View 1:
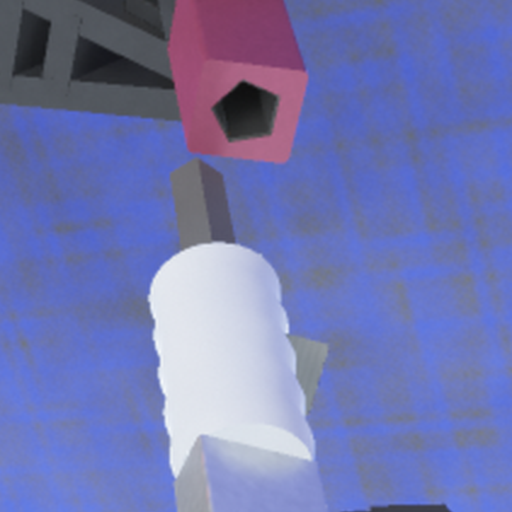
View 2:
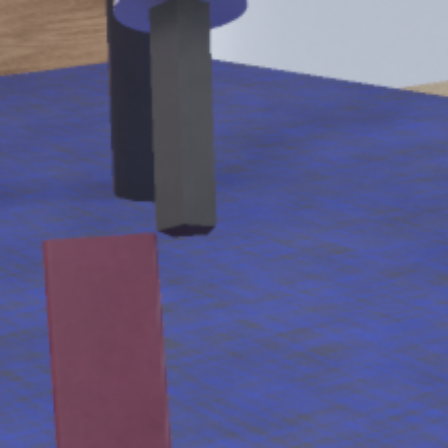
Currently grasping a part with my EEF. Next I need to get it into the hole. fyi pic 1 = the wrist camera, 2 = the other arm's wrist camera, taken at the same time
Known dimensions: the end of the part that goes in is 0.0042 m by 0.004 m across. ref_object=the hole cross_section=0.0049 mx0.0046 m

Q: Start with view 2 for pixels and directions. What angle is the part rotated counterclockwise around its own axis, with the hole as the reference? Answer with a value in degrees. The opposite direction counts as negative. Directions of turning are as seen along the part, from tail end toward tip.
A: -11.3

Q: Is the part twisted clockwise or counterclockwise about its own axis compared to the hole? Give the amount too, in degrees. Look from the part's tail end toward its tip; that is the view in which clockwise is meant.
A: Clockwise, 11.3°

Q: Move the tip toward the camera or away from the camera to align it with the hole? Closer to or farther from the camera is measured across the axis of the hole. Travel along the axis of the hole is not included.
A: Away

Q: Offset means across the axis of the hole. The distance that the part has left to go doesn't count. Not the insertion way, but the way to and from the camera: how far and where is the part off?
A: 2.6 mm too close to the camera

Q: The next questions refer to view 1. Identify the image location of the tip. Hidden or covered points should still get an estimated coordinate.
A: (195, 179)

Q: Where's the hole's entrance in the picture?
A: (246, 112)

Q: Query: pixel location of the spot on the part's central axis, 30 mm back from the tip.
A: (238, 429)

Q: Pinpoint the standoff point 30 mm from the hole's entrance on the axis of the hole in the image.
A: (305, 342)

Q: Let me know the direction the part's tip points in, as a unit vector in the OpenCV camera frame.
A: [-0.11, -0.71, 0.70]

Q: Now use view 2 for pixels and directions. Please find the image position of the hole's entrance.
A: (98, 249)

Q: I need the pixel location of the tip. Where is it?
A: (187, 230)

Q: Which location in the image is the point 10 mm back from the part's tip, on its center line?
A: (182, 85)

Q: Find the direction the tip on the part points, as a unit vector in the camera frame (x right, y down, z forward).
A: [0.03, 1.00, -0.01]

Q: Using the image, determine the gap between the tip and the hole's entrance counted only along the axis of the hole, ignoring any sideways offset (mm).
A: 0.2 mm

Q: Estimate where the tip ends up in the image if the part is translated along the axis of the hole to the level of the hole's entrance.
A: (187, 234)

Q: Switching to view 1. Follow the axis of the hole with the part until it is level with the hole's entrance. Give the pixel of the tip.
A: (194, 178)

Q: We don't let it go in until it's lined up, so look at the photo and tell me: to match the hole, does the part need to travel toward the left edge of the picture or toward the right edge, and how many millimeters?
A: Toward the right edge, 5.0 mm

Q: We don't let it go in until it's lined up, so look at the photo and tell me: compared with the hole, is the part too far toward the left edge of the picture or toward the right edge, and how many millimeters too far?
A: Toward the left edge, 5.0 mm
